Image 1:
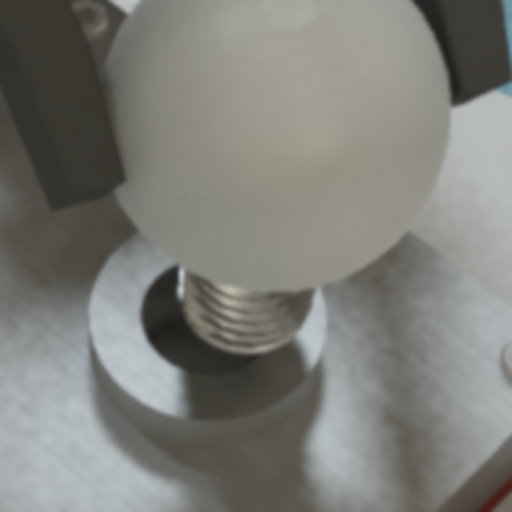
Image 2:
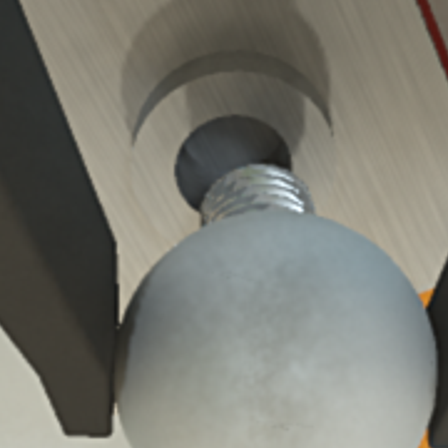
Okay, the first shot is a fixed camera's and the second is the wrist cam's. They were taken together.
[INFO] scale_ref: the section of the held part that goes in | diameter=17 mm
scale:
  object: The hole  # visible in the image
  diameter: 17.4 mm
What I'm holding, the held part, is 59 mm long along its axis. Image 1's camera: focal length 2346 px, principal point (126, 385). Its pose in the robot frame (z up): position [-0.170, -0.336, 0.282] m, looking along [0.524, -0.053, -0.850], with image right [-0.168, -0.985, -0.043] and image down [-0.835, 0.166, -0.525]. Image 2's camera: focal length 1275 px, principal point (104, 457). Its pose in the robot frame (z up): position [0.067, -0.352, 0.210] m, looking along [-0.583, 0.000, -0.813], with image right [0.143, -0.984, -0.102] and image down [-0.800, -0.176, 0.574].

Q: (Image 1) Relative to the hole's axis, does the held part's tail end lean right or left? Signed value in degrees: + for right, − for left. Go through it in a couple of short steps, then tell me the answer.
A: Leading end at (245, 298)
50 mm back along its center line: (282, 58)
If it were straight, that would be at (274, 59)
The difference has a component of 7.2 px right
At about 9.42 px/mm, that's 7.2 / 9.42 = 0.8 mm
Its tail end leans asin(0.8 / 50) = 1° that way, so its leading end points left
Answer: 1

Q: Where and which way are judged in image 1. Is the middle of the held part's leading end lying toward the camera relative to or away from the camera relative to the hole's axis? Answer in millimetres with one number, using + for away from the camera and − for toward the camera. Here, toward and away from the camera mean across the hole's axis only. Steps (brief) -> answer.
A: Image 1: leading end at (245, 298), hole at (207, 315)
Image 2: leading end at (257, 214), hole at (233, 170)
Let g be the gap along the axis, d the offset away from image 1's camera, and s the offset to the right in image 1
s ≈ 4.5 mm
In image 1 it looks 2.6 mm out along the axis: 0.5 g + 0.86 d - 0.01 s = 2.6
In image 2 it looks 6.5 mm out along the axis: 0.45 g - 0.78 d + 0.44 s = 6.5
Solving: g = 7.7 mm, d = -1.4 mm
Answer: -1.4
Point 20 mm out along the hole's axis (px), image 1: (215, 232)
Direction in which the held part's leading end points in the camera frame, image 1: [-0.03, 0.48, 0.88]
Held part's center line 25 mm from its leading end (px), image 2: (265, 308)
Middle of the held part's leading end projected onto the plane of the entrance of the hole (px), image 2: (255, 189)
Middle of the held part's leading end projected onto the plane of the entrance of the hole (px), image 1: (241, 328)
